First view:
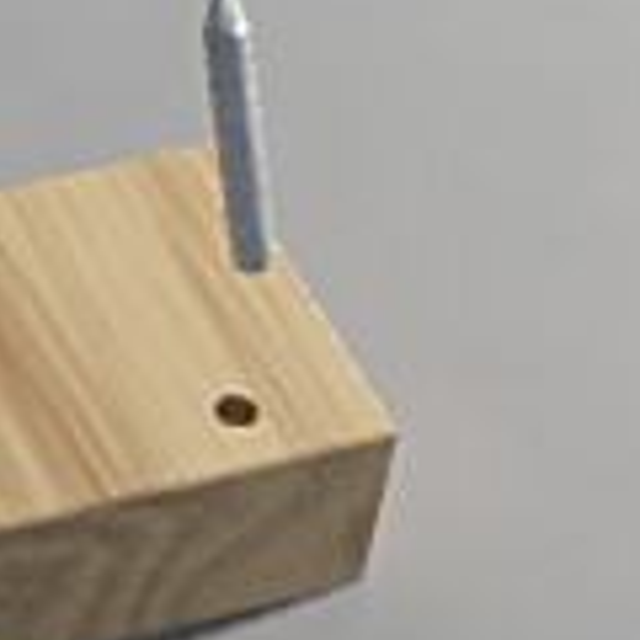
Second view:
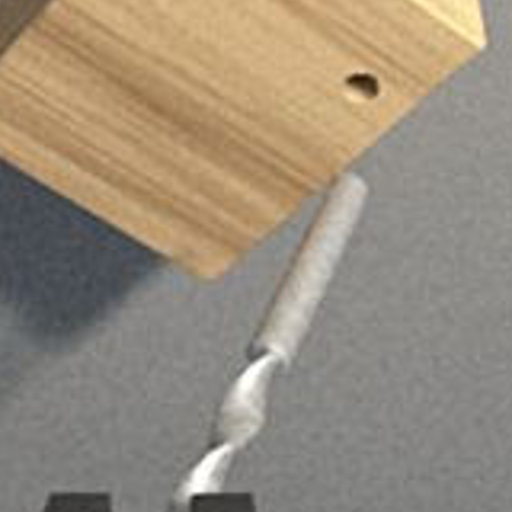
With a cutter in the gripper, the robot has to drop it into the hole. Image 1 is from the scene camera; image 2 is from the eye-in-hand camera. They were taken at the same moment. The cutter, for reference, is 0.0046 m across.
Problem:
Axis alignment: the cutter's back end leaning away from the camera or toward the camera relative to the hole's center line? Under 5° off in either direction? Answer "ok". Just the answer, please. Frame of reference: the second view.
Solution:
Toward

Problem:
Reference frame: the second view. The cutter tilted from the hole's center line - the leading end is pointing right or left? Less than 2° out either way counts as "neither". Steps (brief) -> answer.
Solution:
Leading end at (350, 187)
30 mm back along its center line: (263, 367)
If it were straight, that would be at (357, 401)
The difference has a component of 92.6 px left
At about 10.0 px/mm, that's 92.6 / 10.0 = 9.3 mm
Its back end leans asin(9.3 / 30) = 18° that way, so its leading end points right
Answer: Right

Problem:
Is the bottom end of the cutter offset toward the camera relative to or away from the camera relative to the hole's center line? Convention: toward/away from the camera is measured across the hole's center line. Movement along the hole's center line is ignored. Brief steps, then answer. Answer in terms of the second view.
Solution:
The second view: leading end at (350, 187), hole at (361, 87)
The first view: leading end at (253, 264), hole at (236, 411)
Let g be the gap along the axis, d the offset away from the second view's camera, and s the offset to the right in the second view
s ≈ -1.8 mm
In the second view it looks 11.7 mm out along the axis: 0.64 g + 0.77 d + 0.01 s = 11.7
In the first view it looks 15.4 mm out along the axis: 0.7 g - 0.69 d - 0.16 s = 15.4
Solving: g = 20.1 mm, d = -1.5 mm
Answer: Toward

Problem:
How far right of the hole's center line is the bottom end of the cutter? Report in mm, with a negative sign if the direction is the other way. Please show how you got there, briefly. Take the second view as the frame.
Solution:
Leading end at (350, 187), hole at (361, 87)
Gap along the axis ≈ 20.0 mm
Pushed straight in, it lands at (347, 79)
Its miss has a component of 13.9 px left
Scale that way ≈ 7.53 px/mm
Offset = 13.9 / 7.53 = 1.8 mm
Answer: -1.8
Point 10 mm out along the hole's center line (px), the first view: (250, 346)
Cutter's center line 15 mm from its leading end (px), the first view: (238, 142)
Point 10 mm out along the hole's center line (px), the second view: (363, 138)
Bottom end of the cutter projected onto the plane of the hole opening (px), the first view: (225, 396)

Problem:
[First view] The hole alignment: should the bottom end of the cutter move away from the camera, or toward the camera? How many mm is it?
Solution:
1.8 mm toward

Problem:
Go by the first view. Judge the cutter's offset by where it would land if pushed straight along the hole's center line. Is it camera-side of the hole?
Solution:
No.
